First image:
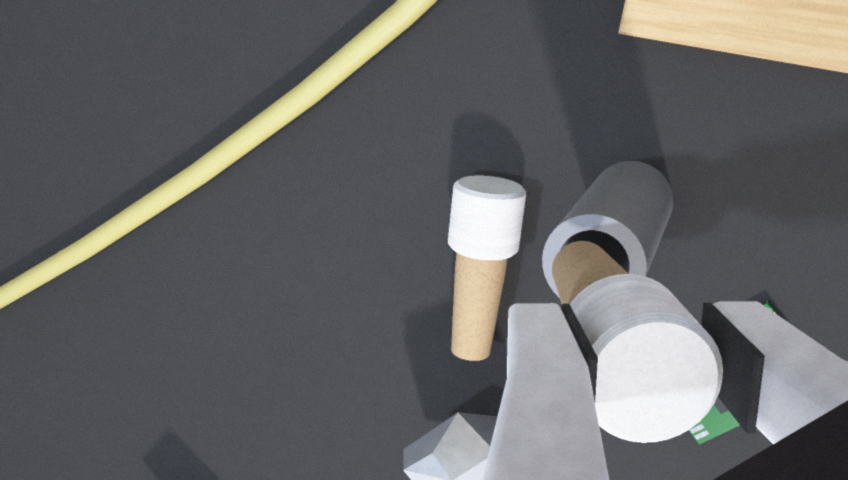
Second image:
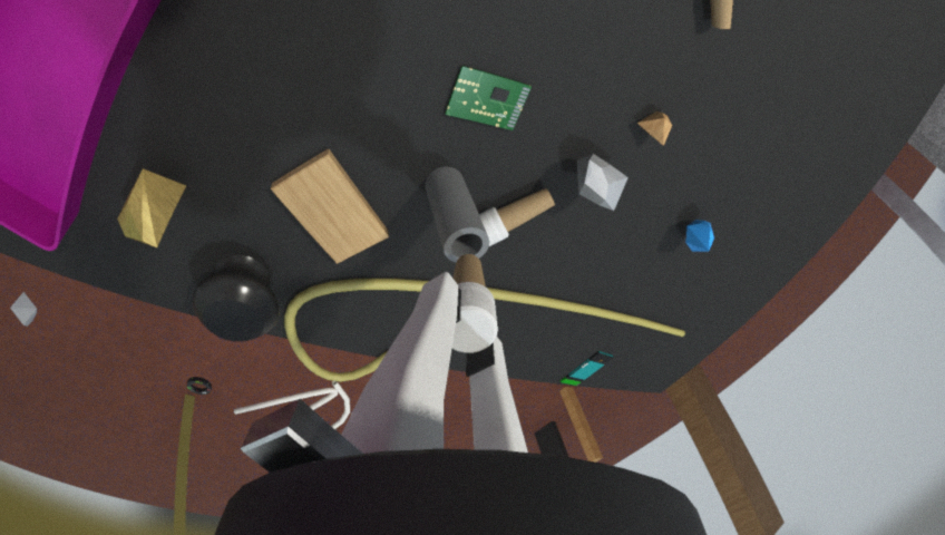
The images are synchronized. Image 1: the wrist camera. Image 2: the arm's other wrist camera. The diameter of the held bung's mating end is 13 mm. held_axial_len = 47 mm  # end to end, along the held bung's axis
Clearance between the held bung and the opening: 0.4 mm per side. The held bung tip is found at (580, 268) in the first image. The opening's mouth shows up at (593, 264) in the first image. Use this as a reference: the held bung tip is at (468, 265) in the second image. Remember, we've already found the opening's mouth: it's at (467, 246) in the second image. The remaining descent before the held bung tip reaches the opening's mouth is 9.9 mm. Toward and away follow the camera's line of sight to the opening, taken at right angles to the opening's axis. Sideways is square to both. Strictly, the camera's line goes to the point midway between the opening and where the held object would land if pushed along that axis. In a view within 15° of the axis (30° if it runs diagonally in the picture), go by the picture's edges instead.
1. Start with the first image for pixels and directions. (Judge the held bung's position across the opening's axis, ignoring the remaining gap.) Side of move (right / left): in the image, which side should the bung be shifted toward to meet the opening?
Right
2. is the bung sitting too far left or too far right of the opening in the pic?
too far left
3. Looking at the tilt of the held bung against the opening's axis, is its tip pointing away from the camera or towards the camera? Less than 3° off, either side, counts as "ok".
Away
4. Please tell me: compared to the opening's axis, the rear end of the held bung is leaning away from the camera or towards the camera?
Towards
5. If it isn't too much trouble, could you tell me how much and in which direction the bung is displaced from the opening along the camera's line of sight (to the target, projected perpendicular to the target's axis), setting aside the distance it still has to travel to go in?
1.9 mm toward the camera
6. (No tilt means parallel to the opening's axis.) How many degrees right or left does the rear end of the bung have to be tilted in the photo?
19° left.
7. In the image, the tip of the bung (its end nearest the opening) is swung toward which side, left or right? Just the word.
left
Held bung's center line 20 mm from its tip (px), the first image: (605, 307)
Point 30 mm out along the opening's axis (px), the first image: (558, 323)
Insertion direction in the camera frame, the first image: [0.37, -0.30, 0.88]
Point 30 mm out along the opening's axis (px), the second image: (485, 297)
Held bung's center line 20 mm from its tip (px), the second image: (468, 289)
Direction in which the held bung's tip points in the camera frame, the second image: [-0.01, -0.45, 0.89]
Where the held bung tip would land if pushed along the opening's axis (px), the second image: (462, 249)
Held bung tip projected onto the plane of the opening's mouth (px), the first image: (590, 252)
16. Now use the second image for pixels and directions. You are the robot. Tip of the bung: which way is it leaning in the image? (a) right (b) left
a
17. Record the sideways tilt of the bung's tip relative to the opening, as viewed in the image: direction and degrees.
Right, 8°
